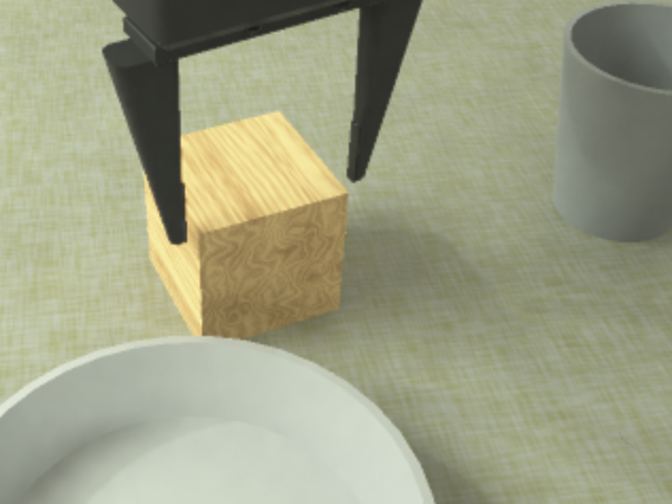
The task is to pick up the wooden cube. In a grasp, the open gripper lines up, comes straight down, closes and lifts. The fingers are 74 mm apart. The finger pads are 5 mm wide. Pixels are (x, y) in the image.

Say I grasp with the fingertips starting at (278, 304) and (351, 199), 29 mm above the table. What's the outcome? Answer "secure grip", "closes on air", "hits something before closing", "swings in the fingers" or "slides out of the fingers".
slides out of the fingers
